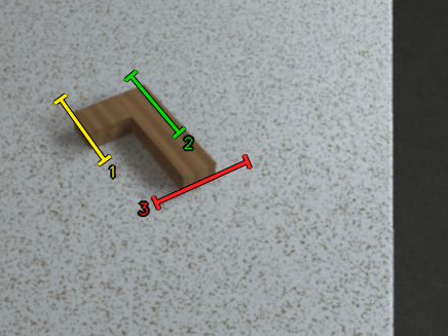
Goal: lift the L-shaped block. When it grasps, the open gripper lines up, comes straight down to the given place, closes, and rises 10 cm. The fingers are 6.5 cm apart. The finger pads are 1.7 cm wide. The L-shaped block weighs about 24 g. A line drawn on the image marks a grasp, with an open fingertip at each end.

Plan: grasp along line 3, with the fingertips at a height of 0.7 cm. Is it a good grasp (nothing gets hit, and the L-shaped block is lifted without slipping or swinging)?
Yes.
